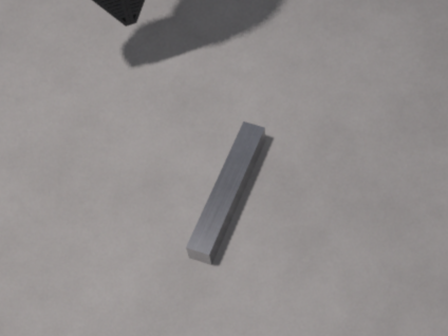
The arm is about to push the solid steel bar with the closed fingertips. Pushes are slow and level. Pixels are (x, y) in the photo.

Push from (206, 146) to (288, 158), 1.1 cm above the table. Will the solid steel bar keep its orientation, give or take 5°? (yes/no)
no
